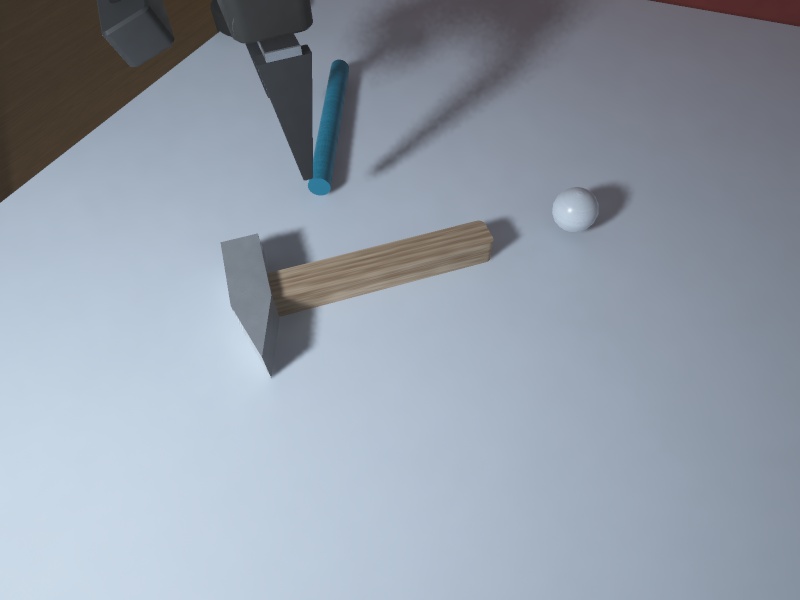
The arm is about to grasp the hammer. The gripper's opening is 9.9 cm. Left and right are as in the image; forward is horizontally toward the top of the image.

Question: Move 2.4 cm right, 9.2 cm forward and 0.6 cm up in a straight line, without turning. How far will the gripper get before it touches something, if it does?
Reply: All the way
